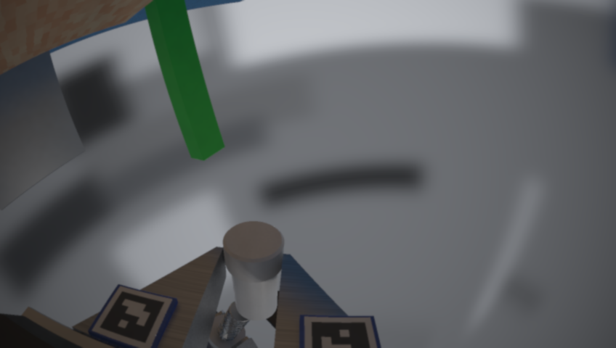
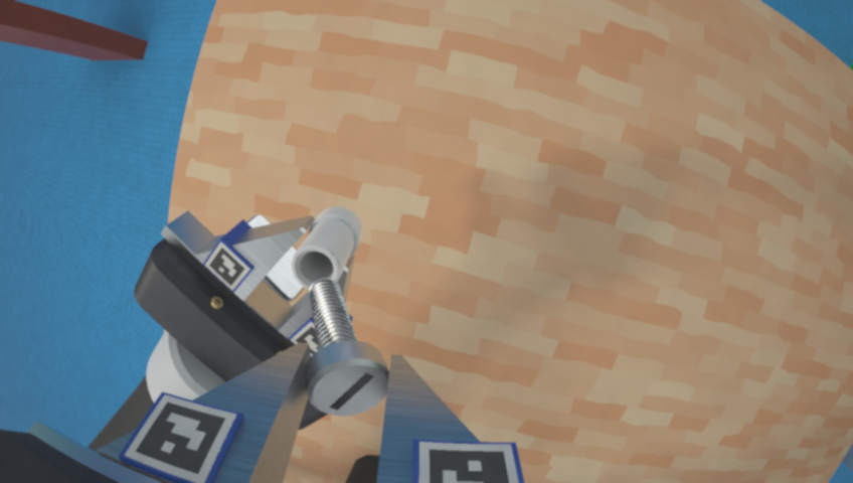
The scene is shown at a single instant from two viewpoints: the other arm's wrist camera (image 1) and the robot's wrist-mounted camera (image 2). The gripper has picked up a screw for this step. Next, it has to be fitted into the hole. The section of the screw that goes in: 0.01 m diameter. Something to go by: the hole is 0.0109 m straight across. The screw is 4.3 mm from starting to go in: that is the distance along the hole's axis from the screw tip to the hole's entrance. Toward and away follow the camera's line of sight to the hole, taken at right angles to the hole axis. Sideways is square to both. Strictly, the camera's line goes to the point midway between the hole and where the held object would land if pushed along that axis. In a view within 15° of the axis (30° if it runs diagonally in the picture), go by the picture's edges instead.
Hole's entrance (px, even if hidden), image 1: (256, 304)
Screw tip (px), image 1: (241, 310)
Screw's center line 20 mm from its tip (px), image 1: (231, 324)
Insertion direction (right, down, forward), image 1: [0.10, -0.88, -0.46]
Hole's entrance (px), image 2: (315, 269)
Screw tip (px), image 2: (324, 290)
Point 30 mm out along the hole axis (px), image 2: (284, 325)
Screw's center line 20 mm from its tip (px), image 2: (335, 335)
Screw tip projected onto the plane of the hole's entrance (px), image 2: (327, 283)
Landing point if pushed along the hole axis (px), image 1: (240, 304)
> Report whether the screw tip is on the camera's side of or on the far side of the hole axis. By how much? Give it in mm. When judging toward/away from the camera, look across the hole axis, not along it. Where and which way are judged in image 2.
2.5 mm to the far side
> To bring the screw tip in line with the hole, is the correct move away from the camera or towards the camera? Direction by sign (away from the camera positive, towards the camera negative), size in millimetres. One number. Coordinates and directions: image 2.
-2.5
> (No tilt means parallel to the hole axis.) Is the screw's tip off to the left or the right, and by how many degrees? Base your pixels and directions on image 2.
The left, 21°
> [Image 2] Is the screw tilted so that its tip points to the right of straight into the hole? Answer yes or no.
no
